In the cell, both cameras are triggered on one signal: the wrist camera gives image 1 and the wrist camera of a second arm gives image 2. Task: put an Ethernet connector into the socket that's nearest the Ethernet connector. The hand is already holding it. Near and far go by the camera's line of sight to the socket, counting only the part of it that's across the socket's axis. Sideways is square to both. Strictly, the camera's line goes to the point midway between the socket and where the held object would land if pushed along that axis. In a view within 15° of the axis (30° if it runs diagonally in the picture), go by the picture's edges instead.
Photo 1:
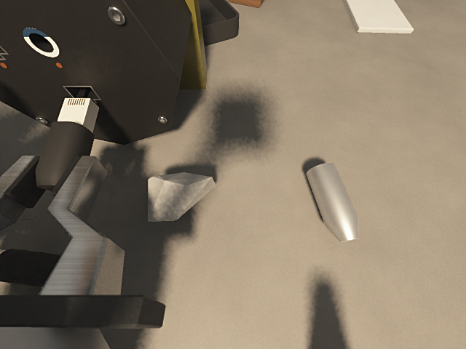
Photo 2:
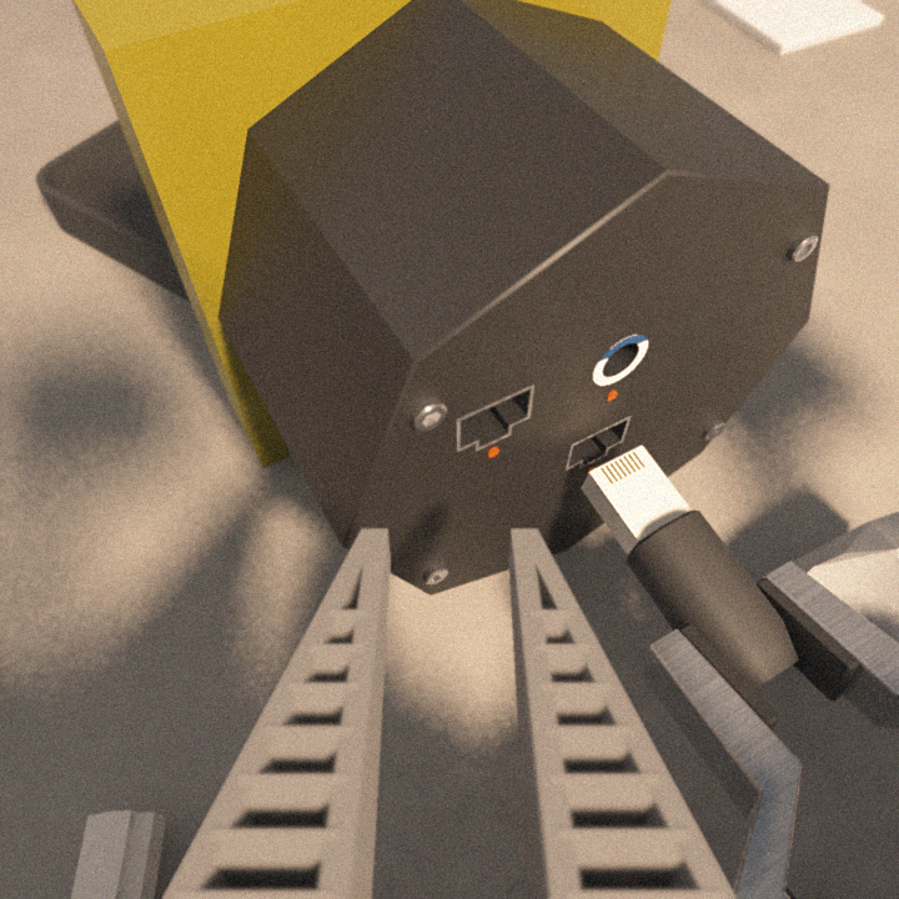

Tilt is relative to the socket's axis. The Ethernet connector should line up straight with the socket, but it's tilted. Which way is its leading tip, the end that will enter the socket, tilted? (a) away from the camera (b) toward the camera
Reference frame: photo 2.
b
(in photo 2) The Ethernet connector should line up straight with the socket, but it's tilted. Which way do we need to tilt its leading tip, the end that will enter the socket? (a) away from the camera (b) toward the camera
a
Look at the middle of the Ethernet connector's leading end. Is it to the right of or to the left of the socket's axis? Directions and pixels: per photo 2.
Left
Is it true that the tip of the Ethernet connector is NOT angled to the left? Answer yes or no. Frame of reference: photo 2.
yes
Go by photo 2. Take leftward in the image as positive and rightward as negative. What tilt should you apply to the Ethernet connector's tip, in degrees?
4°
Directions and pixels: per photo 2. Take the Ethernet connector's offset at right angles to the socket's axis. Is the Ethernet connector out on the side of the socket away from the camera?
Yes
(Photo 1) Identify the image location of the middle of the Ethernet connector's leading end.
(82, 102)
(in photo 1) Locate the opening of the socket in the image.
(82, 93)
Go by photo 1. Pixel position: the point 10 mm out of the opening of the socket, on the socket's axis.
(74, 108)
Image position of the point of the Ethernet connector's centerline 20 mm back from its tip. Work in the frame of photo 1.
(71, 139)
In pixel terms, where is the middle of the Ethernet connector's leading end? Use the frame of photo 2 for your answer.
(610, 466)
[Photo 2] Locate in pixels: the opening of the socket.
(597, 443)
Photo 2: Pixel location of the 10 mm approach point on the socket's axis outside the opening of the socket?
(631, 483)
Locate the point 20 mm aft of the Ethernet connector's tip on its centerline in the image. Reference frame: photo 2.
(677, 558)
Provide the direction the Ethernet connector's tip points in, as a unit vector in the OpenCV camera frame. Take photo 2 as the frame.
[-0.49, -0.78, 0.38]
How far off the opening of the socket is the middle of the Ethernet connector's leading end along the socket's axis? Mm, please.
4.2 mm
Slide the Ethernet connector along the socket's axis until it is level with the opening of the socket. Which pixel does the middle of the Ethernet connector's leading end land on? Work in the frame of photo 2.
(596, 449)
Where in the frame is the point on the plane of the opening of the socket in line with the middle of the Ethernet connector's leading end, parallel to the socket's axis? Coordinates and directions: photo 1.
(85, 96)
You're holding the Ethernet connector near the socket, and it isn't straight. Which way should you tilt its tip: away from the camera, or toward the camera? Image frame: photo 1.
away
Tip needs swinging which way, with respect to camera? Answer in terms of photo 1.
Away from the camera.
